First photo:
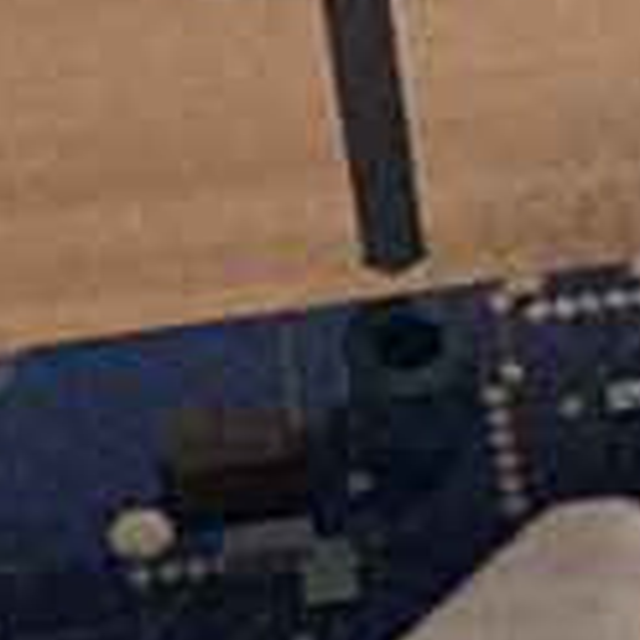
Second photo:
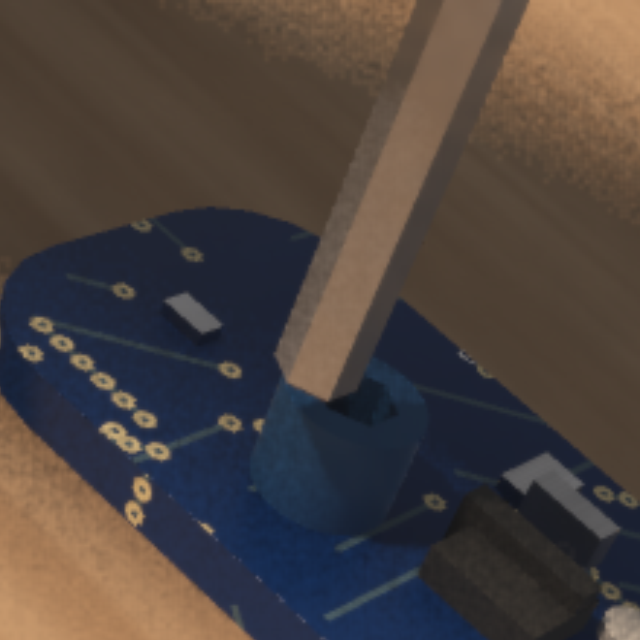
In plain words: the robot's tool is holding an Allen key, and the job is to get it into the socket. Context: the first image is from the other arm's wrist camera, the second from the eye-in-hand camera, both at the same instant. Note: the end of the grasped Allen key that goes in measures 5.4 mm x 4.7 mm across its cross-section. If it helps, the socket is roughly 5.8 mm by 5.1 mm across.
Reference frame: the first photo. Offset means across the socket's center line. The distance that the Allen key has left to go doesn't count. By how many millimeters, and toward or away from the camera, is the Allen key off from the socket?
6.1 mm away from the camera.
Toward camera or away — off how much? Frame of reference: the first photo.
6.1 mm away from the camera.
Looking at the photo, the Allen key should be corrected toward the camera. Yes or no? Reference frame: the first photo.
Yes
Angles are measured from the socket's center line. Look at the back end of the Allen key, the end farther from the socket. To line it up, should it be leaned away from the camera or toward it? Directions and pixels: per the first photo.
Away
